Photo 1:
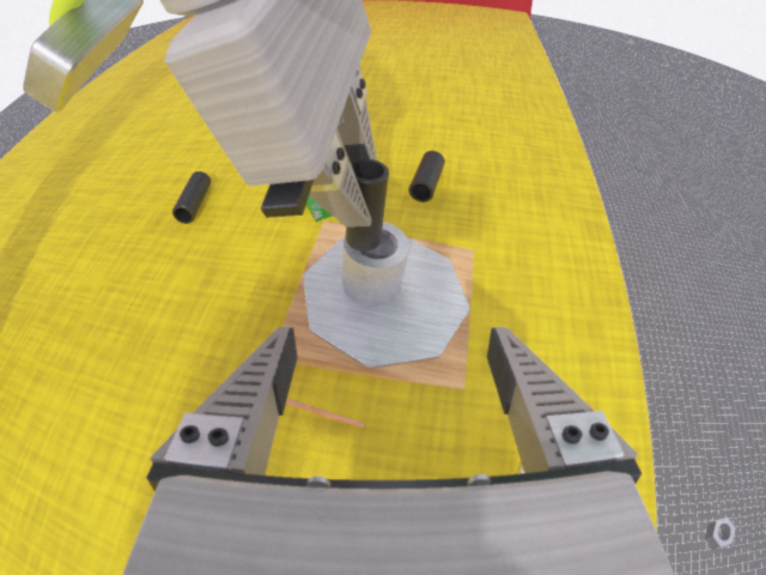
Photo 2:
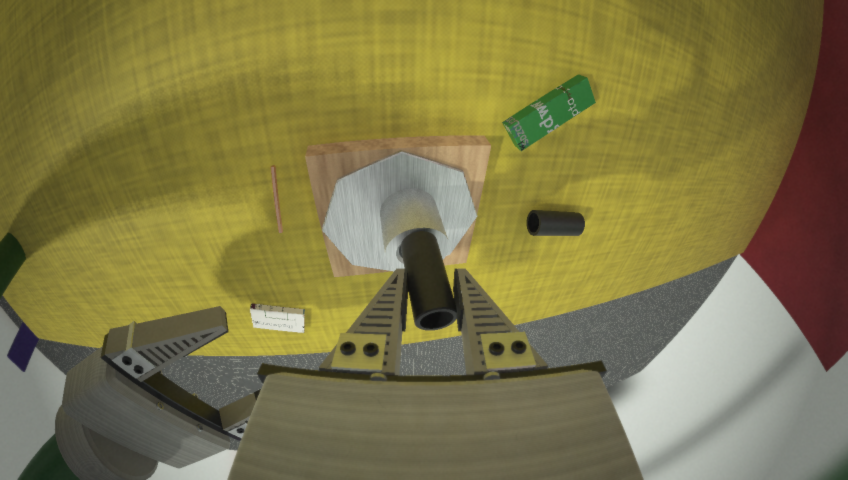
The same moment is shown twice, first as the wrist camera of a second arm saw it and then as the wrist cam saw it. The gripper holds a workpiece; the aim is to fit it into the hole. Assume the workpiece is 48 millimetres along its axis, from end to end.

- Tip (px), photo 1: [363, 238]
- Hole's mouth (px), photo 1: [376, 243]
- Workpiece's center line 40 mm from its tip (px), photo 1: [367, 182]
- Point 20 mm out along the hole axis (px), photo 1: [379, 217]
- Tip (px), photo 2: [419, 244]
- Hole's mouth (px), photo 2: [417, 251]
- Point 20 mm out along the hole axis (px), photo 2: [424, 279]
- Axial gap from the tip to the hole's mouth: 2 mm
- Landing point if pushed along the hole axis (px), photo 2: [418, 242]
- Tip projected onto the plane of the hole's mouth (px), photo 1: [363, 240]
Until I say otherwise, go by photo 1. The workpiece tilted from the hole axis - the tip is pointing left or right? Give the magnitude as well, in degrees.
0°
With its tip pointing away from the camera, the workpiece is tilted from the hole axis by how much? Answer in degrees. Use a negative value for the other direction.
0
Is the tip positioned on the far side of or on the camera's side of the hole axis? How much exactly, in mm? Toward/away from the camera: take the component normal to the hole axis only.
Far side, 1 mm
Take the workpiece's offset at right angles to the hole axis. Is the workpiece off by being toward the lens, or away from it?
Away from the lens, 1 mm.
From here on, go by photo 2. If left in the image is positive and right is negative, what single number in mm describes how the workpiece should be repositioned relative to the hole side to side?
+2 mm
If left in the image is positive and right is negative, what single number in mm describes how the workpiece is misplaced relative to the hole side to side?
-2 mm
